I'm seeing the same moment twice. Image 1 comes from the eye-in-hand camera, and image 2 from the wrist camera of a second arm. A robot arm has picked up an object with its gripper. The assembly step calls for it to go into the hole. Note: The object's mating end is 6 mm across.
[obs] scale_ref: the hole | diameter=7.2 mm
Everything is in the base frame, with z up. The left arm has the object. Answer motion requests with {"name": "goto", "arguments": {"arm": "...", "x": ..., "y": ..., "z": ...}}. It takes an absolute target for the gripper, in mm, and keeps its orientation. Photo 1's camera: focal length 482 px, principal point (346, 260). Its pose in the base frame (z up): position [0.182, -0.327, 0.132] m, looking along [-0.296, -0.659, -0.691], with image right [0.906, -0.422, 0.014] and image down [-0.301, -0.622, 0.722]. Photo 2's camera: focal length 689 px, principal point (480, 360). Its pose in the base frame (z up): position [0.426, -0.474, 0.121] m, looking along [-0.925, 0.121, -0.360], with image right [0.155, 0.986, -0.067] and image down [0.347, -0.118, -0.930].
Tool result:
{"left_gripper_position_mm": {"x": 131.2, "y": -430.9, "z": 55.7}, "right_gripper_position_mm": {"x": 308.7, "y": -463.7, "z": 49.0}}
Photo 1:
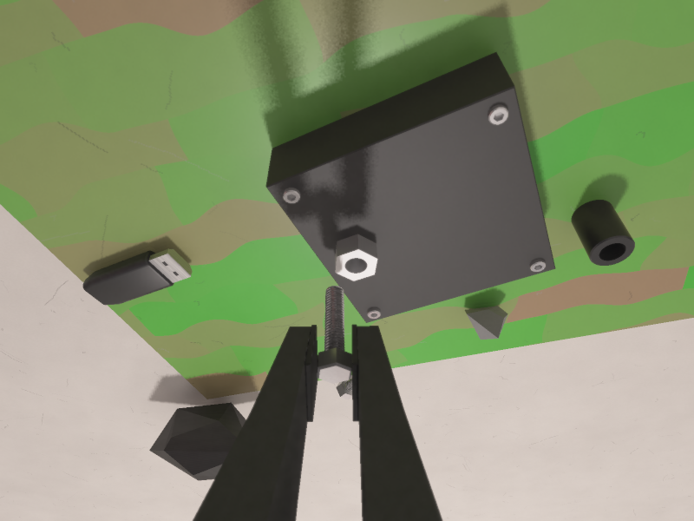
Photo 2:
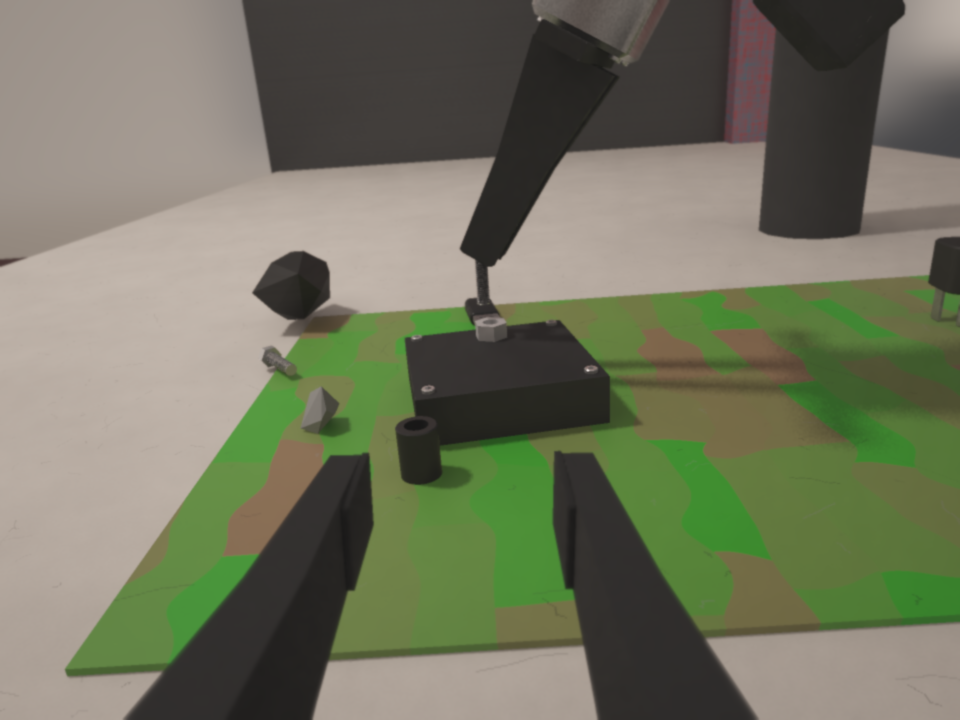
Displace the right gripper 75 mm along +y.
{"name": "goto", "arguments": {"arm": "right", "x": 308.7, "y": -388.7, "z": 49.0}}
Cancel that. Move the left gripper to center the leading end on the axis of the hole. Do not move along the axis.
{"name": "goto", "arguments": {"arm": "left", "x": 139.3, "y": -429.6, "z": 55.7}}
